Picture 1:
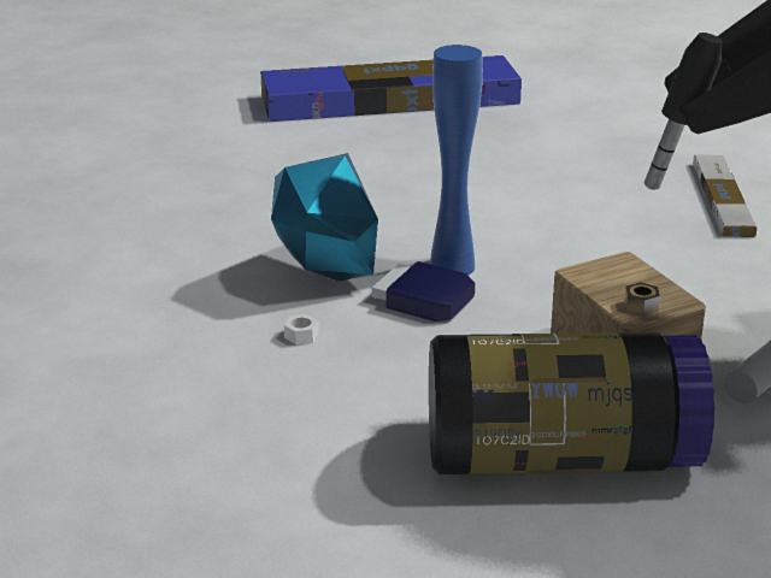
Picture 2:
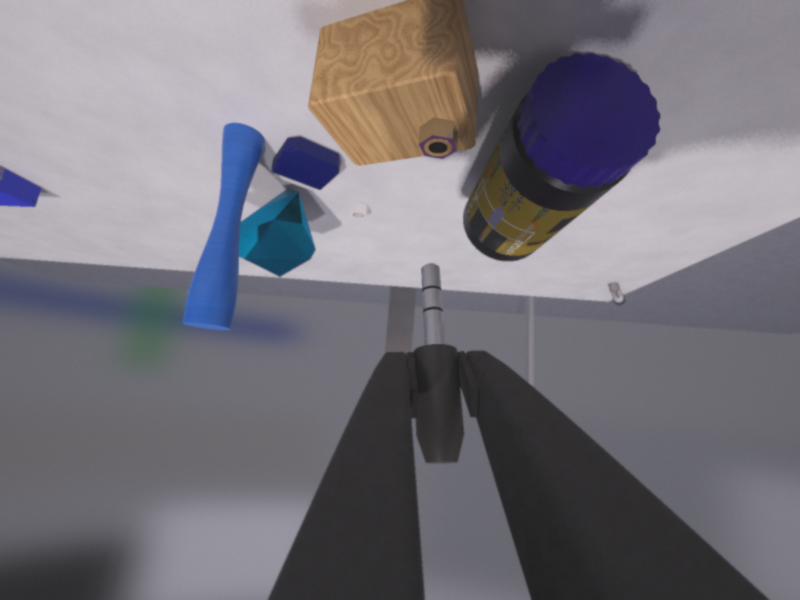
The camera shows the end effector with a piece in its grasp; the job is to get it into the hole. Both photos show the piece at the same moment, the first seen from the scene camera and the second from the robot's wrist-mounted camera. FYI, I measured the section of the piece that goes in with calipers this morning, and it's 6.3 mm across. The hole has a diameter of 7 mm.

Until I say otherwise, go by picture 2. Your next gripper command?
Swing the piece's rear end 6° left and 13° to the far side, pivoting on its tip. Move the piece 0.1 cm to the near side. Then push it straight in.
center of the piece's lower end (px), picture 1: (651,187)
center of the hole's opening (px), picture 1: (642,291)
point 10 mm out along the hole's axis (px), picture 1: (645,268)
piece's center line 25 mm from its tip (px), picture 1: (674,128)
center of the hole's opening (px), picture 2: (437,147)
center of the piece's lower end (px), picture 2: (430,266)
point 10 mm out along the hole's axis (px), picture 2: (436,172)
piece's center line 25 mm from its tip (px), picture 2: (434,335)
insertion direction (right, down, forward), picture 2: [0.08, -0.97, 0.23]
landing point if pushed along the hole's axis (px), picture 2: (437,149)
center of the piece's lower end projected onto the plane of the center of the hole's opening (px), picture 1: (640,291)

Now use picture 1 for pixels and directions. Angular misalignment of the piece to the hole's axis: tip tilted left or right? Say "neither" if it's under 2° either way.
left

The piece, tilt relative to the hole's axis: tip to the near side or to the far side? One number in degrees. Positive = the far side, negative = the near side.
1
